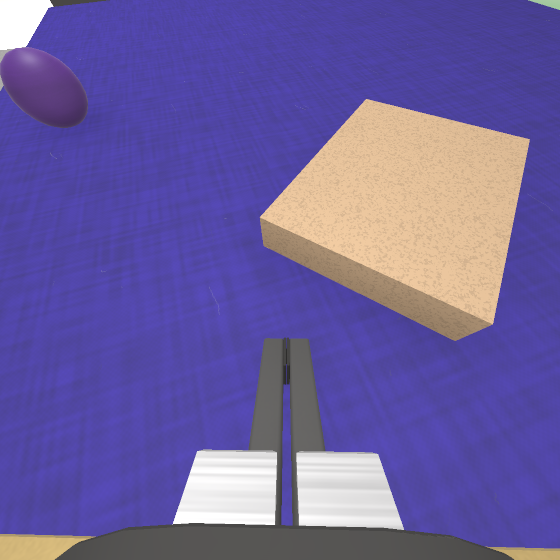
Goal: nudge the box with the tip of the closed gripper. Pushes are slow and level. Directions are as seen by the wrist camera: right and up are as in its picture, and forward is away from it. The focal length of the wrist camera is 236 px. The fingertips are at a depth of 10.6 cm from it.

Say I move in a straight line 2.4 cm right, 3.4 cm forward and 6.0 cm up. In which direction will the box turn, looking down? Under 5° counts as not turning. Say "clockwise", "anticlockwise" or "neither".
clockwise
